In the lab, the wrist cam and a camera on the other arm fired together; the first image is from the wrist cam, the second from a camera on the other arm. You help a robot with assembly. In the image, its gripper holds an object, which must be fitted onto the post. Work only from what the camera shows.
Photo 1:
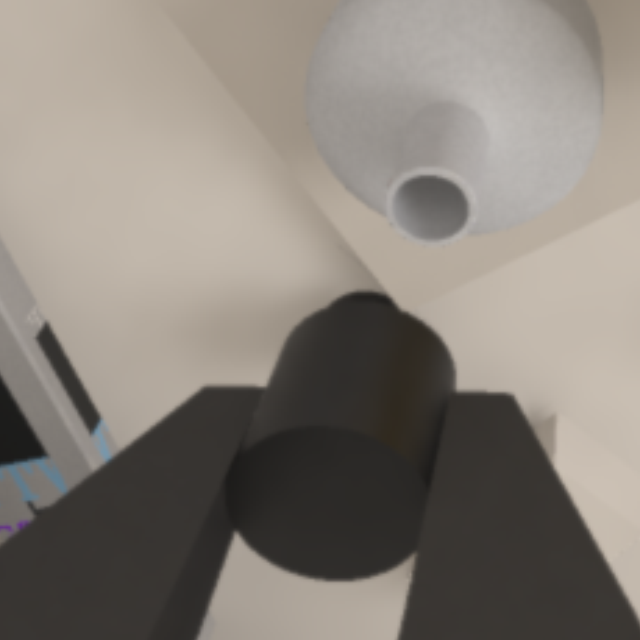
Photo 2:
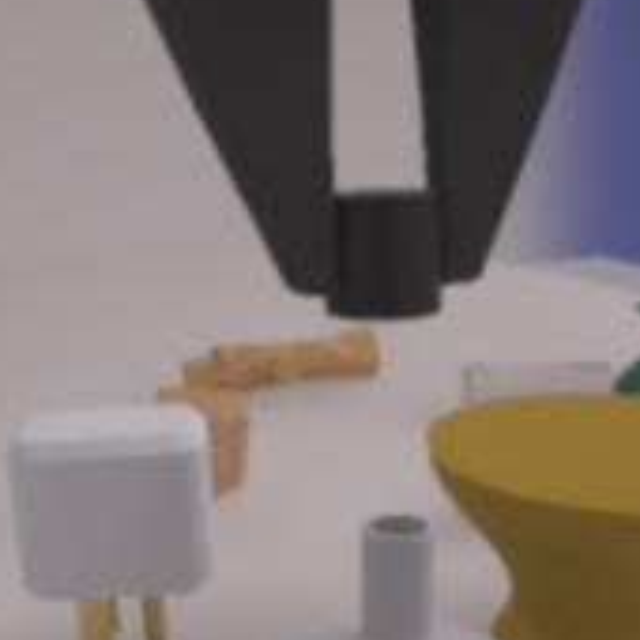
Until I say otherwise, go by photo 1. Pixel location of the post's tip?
(430, 208)

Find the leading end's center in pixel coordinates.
(368, 373)

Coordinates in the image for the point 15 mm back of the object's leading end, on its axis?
(331, 497)

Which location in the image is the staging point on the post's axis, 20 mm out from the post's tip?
(403, 317)

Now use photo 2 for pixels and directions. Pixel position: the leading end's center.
(383, 311)

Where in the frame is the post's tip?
(398, 525)

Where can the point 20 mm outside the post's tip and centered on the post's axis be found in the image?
(398, 386)

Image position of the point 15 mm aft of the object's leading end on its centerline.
(379, 199)

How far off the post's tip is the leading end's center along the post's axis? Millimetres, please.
30.0 mm

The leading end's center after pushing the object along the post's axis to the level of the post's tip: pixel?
(383, 523)

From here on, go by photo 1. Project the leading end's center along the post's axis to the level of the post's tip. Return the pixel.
(416, 196)

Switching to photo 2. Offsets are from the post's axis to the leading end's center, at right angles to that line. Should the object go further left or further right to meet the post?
right

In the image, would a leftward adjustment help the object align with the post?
No

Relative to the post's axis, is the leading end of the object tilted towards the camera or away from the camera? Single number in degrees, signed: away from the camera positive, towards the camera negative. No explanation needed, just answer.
-1

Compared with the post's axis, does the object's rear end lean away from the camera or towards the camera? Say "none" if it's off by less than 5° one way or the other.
none

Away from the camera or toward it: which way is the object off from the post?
away
